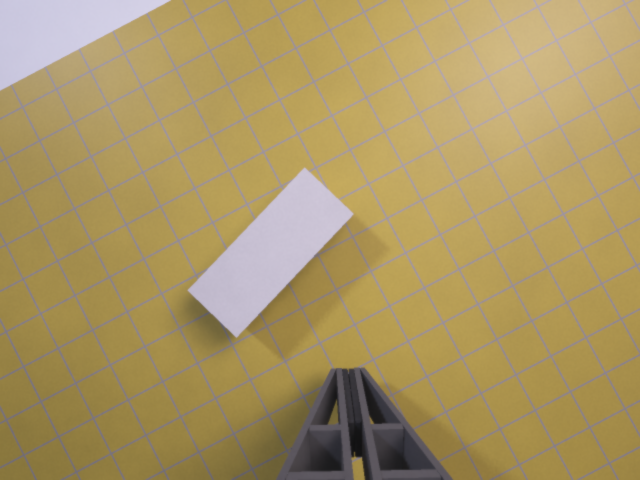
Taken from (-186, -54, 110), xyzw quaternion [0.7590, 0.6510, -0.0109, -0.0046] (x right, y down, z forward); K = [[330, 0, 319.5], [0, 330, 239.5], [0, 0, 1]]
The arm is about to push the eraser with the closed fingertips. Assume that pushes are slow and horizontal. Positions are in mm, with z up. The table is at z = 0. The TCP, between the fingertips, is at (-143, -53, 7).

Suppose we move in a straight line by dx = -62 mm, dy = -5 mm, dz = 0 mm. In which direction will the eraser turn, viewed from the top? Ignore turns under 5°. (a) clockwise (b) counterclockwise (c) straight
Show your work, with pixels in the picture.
The push goes from (347, 383) to (301, 188).
In the picture, it goes mostly up.
The center of mass is at (273, 251).
The push's line passes right of the center of mass.
Pushing up, right of the center of mass, turns it counterclockwise.
Answer: b

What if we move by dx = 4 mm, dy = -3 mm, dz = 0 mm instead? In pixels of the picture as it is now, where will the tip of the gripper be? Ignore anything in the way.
(339, 397)
